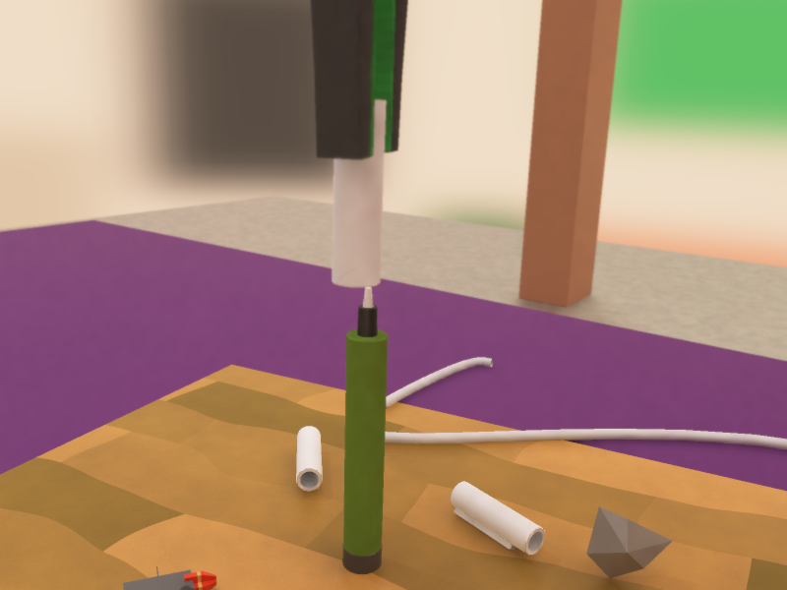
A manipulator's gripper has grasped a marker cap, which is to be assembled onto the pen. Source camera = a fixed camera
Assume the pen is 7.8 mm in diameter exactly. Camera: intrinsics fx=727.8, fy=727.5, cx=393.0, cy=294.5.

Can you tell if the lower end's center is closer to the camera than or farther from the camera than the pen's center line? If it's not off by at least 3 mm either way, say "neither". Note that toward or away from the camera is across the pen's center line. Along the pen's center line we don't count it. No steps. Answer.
closer
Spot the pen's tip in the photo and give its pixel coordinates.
(368, 287)
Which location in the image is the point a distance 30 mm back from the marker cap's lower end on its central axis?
(358, 165)
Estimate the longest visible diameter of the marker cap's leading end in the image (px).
48 px
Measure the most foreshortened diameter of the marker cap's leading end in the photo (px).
11 px
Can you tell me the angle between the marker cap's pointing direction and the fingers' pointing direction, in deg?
2°
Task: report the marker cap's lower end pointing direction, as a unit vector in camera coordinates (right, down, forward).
[-0.04, 0.97, 0.23]
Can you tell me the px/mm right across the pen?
2.7
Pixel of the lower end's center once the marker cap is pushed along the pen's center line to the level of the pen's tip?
(354, 360)
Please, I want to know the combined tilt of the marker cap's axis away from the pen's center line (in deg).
2°
